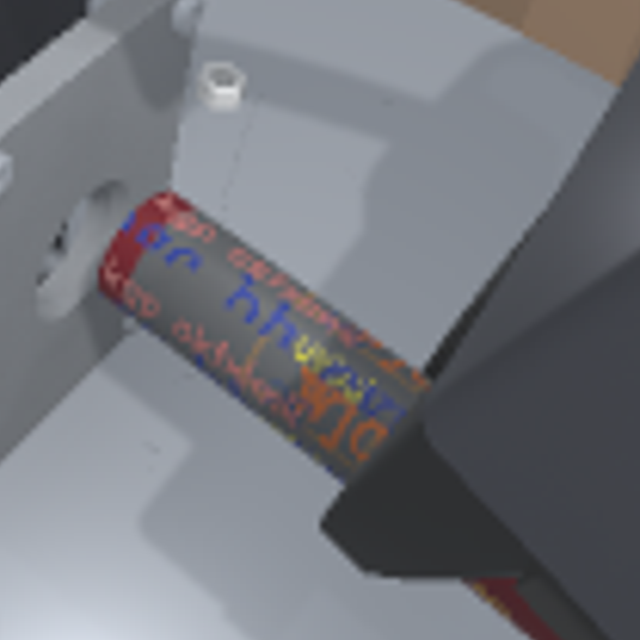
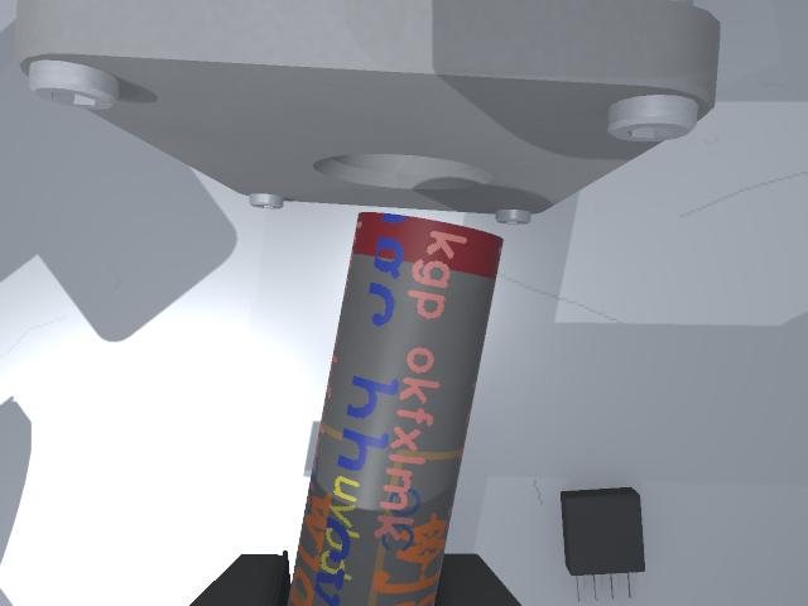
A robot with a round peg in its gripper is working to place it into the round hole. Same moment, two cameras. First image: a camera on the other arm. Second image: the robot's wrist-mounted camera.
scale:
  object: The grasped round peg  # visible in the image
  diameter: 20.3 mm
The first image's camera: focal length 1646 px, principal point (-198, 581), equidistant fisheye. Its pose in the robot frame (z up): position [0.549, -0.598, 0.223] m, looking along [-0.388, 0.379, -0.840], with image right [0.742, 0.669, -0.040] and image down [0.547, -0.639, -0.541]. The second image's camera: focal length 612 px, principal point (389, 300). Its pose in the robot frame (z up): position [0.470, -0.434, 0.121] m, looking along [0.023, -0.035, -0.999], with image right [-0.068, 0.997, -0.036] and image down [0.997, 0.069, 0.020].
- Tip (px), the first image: (140, 245)
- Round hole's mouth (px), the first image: (83, 251)
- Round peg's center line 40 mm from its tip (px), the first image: (336, 393)
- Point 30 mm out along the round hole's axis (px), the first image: (238, 345)
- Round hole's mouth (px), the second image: (402, 174)
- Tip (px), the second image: (430, 227)
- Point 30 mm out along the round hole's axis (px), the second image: (388, 381)
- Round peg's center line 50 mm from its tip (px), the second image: (365, 576)
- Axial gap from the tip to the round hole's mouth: 7.7 mm
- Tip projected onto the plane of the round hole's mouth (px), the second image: (434, 171)
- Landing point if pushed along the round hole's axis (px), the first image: (100, 222)

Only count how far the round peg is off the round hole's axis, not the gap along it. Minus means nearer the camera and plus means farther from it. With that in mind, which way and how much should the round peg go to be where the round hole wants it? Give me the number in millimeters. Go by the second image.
+3.2 mm

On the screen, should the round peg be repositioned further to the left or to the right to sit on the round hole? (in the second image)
It should be repositioned further to the left.

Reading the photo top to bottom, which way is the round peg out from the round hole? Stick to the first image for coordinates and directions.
Toward the top
